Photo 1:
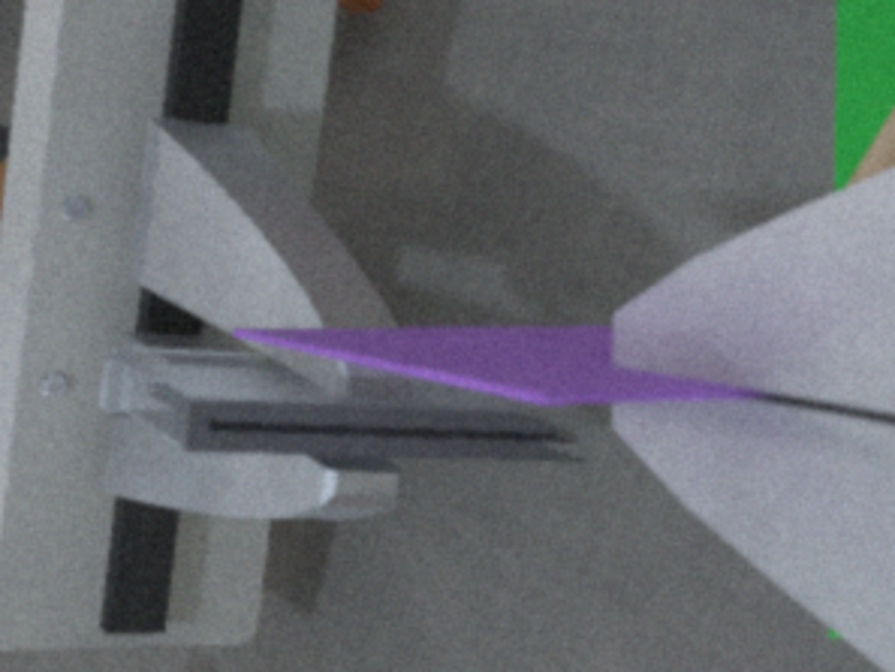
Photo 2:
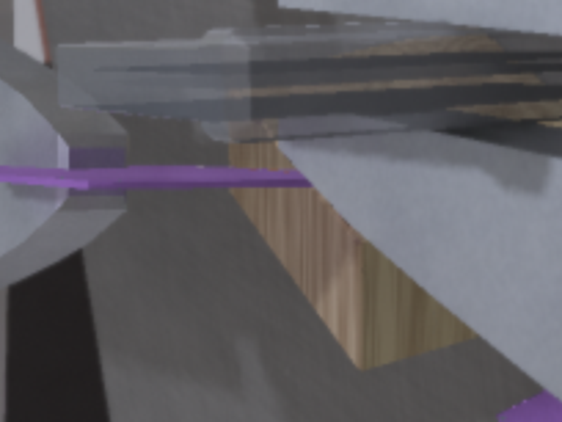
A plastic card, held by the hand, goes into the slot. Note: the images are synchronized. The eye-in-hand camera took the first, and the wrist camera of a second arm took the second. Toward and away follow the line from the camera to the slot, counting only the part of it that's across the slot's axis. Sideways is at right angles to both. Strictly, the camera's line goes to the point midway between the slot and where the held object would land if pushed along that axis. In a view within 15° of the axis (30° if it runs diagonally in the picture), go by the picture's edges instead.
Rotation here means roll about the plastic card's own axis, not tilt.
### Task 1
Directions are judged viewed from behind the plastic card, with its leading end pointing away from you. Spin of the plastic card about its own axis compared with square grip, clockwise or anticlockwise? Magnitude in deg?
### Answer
0°

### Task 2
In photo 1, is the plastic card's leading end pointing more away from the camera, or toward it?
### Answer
away
